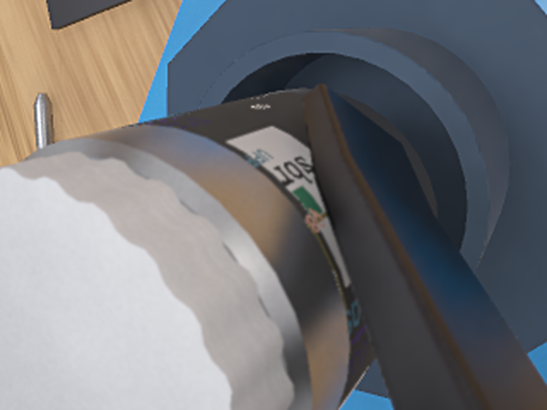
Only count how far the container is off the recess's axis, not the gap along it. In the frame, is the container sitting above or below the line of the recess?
Below
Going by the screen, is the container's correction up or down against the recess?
The correction is up on the screen.
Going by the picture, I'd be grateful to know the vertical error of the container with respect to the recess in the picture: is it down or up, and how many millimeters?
Down, 3.8 mm
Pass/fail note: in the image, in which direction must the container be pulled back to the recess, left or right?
Right
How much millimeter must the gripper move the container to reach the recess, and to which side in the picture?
1.4 mm to the right
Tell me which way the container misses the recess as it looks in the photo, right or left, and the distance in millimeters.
Left, 1.4 millimeters
